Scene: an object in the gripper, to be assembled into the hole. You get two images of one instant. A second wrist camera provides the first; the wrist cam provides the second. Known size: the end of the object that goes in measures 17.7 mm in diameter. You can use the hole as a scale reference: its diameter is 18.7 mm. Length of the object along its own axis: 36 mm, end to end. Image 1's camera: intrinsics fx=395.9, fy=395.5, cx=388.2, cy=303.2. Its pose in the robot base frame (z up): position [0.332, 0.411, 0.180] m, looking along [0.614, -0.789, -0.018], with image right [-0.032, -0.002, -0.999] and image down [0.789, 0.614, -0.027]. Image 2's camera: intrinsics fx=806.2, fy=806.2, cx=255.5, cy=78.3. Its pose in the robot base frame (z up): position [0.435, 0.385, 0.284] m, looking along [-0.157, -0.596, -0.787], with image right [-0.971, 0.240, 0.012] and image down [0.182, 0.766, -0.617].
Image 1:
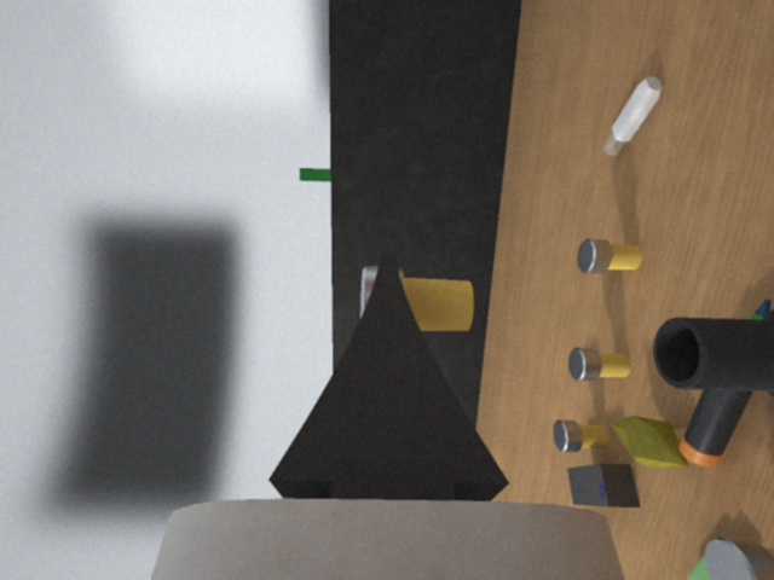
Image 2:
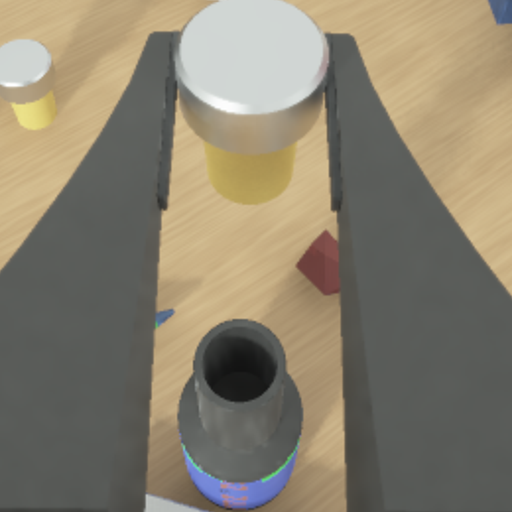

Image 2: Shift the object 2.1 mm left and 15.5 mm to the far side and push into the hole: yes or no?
No. That move goes the wrong way. Move the object 2.1 mm left and 15.5 mm to the near side. Then slide it straight in.
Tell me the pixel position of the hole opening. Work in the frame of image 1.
(676, 352)
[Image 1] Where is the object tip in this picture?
(467, 305)
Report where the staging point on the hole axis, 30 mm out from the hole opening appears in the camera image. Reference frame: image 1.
(584, 350)
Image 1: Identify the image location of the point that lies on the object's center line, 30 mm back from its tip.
(379, 303)
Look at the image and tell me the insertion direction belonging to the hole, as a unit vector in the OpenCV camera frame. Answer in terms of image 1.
[1.00, 0.03, 0.02]
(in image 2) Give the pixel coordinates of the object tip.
(250, 166)
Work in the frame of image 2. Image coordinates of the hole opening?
(239, 363)
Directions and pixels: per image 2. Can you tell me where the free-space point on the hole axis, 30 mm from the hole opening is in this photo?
(239, 316)
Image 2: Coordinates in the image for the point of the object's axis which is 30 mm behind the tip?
(251, 70)
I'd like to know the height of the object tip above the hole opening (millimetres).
66.4 mm
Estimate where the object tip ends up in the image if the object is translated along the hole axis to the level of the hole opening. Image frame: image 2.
(248, 303)
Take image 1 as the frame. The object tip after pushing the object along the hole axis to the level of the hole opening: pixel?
(660, 310)
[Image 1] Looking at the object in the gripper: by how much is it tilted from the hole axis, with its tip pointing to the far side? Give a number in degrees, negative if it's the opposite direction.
0
